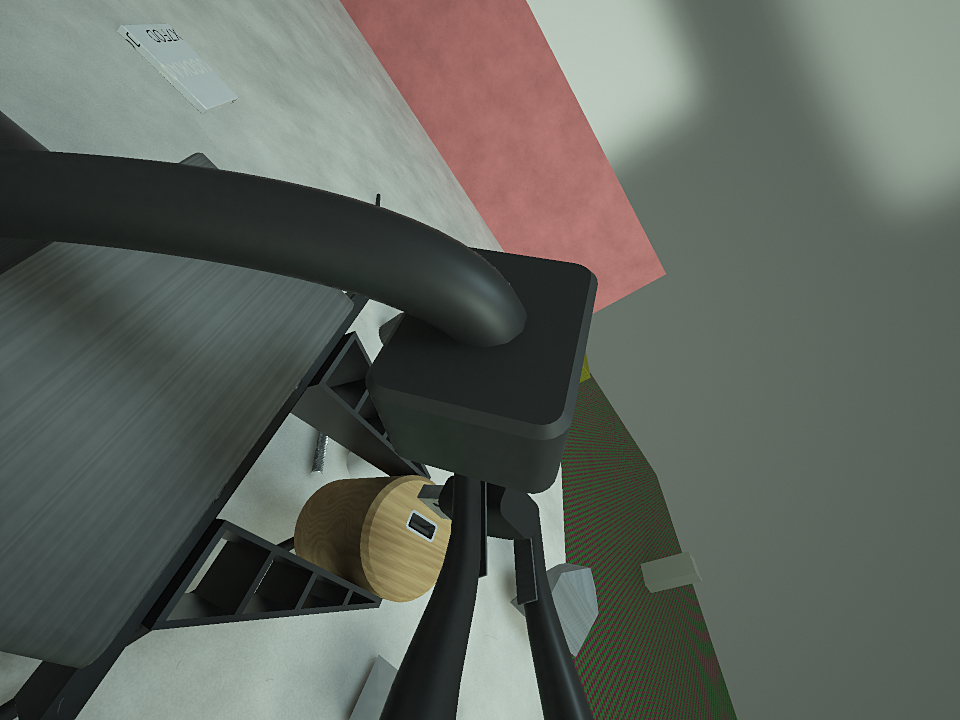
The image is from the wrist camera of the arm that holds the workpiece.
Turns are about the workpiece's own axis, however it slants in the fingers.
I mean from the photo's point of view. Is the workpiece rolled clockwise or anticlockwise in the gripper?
Clockwise

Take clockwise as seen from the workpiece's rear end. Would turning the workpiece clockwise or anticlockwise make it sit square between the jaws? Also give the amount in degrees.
Anticlockwise, 8.3°

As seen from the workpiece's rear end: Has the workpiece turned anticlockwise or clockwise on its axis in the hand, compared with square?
Clockwise

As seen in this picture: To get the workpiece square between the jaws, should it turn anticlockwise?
Yes
